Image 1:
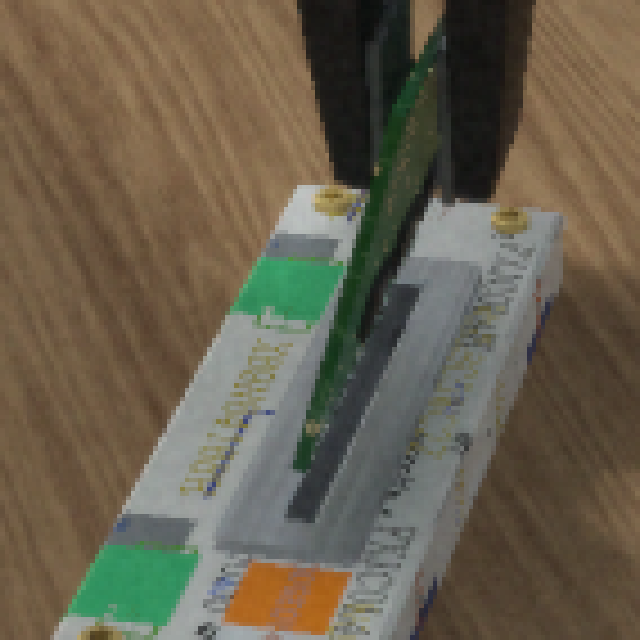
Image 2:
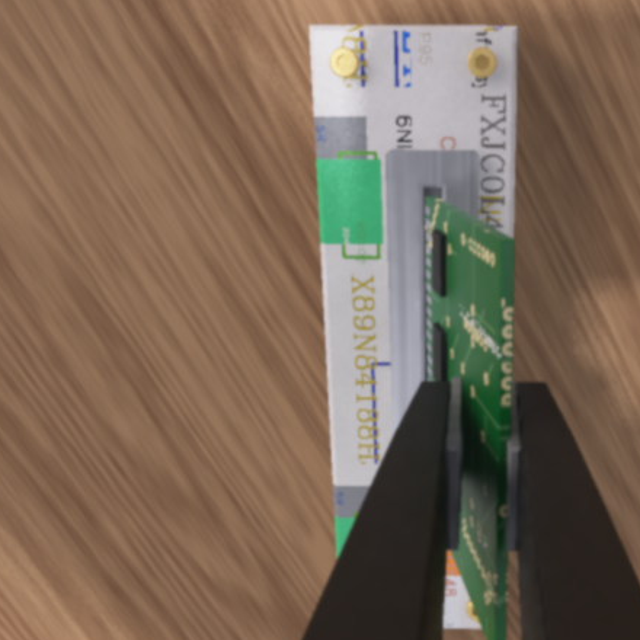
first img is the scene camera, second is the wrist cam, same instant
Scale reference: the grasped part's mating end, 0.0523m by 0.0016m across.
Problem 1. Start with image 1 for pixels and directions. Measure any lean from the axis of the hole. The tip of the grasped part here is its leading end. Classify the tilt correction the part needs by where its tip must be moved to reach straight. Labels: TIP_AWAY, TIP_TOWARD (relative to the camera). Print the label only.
TIP_TOWARD
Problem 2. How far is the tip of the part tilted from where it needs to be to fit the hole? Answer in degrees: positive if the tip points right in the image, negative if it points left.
-14°
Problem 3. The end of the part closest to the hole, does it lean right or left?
It leans left.
